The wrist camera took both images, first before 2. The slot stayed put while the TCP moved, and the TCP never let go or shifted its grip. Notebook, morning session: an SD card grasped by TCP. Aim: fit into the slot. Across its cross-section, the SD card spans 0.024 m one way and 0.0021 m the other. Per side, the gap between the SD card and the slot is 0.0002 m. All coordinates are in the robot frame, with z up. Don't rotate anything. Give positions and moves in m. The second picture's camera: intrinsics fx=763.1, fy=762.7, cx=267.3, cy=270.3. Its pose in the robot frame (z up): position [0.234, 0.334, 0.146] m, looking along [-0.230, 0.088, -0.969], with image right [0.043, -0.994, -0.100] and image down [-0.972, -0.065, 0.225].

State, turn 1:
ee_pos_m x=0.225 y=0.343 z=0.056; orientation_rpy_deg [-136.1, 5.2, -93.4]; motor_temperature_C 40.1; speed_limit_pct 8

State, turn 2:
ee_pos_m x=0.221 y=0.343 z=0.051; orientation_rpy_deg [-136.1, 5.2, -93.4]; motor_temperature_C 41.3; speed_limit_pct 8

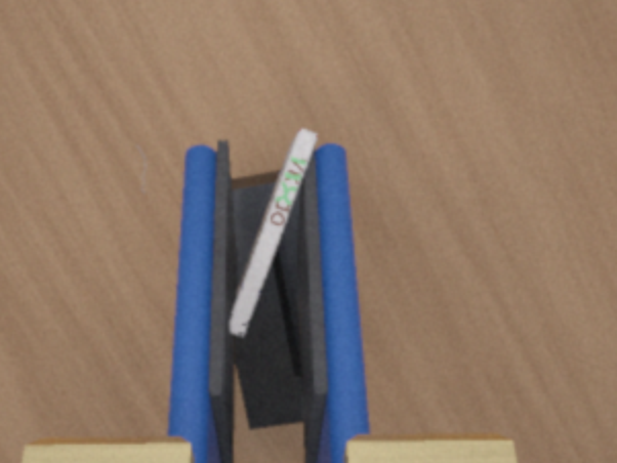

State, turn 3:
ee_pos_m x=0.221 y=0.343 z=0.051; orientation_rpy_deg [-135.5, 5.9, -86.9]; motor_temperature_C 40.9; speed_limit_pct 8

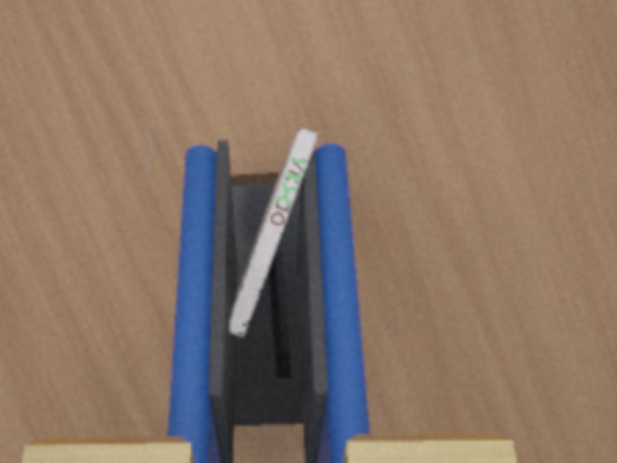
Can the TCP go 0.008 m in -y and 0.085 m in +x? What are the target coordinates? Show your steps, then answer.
Now at x=0.221 y=0.343 z=0.051
Move by x=0.085 y=-0.008 z=0.000
x: 0.221 + 0.085 = 0.306
y: 0.343 - 0.008 = 0.335
z: 0.051 + 0.000 = 0.051
Final answer: x=0.306 y=0.335 z=0.051
